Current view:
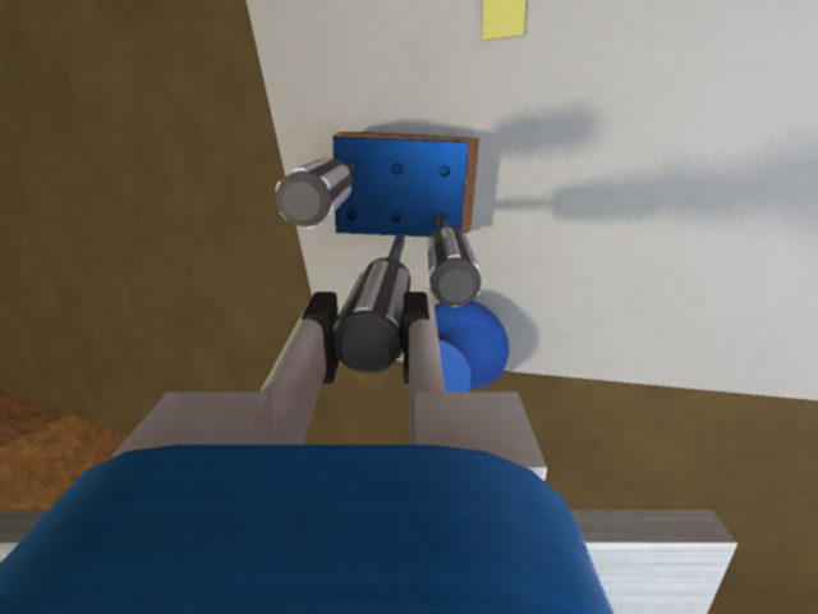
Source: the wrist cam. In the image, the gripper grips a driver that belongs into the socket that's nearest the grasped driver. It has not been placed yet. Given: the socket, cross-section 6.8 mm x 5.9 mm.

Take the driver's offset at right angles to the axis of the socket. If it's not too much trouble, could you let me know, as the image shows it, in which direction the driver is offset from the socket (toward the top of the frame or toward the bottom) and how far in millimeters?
Toward the bottom of the frame, 3.7 mm

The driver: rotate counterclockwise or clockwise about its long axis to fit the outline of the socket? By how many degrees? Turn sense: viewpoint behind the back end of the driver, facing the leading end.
Can't tell exactly from this view: somewhere between 22° clockwise and 10° counterclockwise. I'd look again from closer, or from another side.

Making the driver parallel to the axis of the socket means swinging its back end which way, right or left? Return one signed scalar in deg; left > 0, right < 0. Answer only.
-2

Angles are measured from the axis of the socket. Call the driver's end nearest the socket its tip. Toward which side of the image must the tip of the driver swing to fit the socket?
Left

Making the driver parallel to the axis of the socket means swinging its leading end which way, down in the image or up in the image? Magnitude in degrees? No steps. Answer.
Up, 1°
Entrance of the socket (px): [396, 217]
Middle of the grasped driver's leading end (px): [400, 238]
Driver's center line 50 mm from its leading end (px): [391, 267]
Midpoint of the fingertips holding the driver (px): [371, 324]
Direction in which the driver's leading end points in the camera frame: [0.06, -0.39, 0.92]
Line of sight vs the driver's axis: 15°
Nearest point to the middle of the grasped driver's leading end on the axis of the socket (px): [392, 232]
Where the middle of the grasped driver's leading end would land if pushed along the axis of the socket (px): [402, 223]
